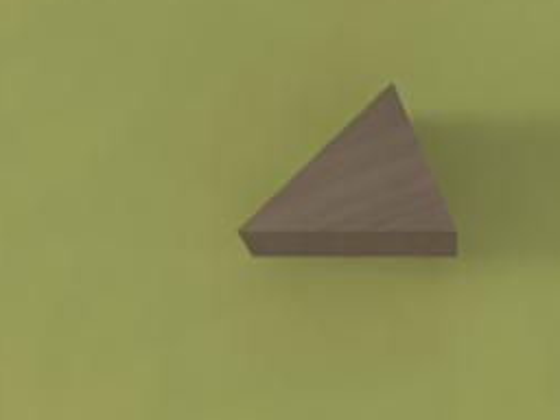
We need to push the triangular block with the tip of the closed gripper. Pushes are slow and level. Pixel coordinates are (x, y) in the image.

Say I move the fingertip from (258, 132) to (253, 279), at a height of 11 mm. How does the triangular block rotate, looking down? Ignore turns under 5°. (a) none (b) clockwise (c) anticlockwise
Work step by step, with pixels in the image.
In the image, it goes mostly down.
The center of mass is at (365, 195). Projected to the push's height, it's at (367, 202).
The push's line passes left of the center of mass.
Pushing down, left of the center of mass, turns it counterclockwise.
Answer: c
